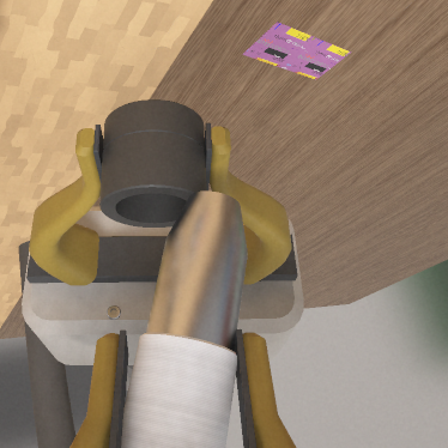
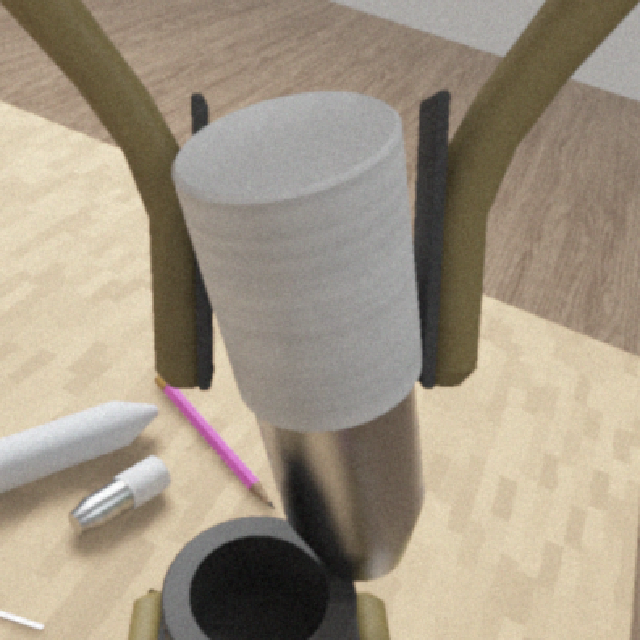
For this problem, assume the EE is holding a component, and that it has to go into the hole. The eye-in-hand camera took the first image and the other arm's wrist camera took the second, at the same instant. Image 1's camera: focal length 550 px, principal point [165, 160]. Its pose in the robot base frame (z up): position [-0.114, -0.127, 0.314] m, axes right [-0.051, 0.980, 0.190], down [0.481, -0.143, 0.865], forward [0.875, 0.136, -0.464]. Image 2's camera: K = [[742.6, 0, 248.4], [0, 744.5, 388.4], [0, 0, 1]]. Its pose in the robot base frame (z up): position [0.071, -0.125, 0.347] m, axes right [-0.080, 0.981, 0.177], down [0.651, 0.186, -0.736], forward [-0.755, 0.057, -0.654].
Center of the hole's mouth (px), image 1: [153, 209]
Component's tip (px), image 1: [214, 202]
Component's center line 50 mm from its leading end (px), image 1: [172, 434]
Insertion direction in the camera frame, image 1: [0.00, -0.88, 0.47]
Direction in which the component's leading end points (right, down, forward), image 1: [0.20, -0.87, 0.45]
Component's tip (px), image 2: [362, 544]
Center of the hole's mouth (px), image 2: [258, 592]
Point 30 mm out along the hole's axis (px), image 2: [257, 436]
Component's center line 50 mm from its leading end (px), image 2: [302, 238]
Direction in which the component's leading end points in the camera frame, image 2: [0.22, 0.73, 0.65]
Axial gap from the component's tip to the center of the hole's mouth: 1.4 mm
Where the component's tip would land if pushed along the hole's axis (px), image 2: [361, 550]
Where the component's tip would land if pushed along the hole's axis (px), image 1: [214, 197]
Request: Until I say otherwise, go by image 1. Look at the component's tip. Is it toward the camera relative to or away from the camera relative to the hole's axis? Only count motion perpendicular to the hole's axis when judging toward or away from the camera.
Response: Toward
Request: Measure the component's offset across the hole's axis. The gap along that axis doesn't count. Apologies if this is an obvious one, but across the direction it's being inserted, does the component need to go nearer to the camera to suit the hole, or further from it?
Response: further
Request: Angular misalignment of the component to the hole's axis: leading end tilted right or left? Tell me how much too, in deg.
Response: Right, 12°
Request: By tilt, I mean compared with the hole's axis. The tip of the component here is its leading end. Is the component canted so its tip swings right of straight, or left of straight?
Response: Right
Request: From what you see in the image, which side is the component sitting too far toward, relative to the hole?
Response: The right
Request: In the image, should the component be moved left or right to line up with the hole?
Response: Left
